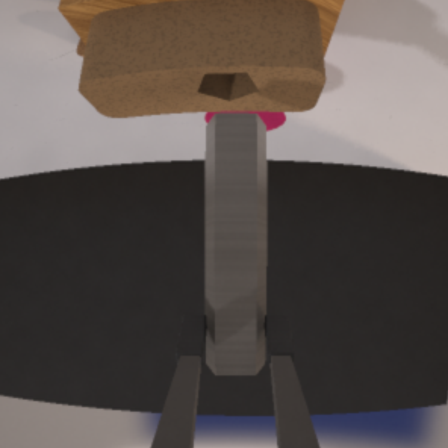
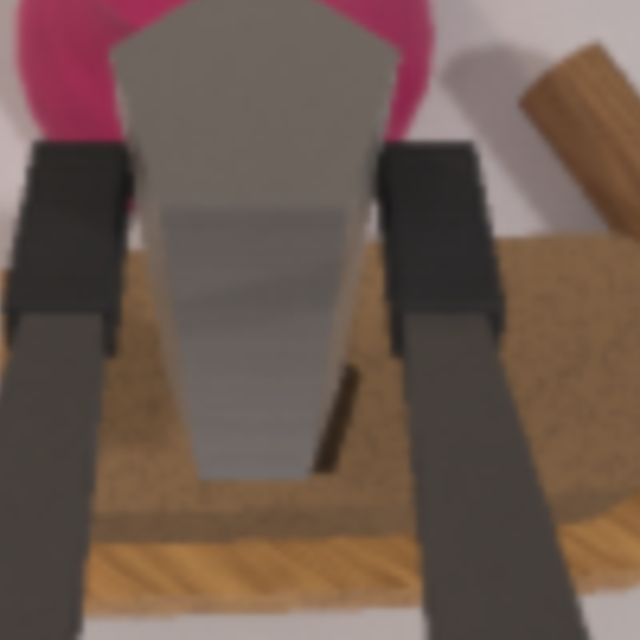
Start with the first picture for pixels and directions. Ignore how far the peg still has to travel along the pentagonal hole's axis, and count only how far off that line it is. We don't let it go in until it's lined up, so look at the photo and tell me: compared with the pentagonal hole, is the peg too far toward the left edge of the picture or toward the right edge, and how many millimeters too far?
Toward the right edge, 4 mm

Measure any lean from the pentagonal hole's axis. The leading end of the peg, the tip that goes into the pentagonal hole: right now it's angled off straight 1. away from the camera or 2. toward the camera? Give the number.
2

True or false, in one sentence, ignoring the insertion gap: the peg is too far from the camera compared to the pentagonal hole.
False, it is not too far from the camera.

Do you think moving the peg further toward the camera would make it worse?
Yes

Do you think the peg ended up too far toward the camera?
Yes
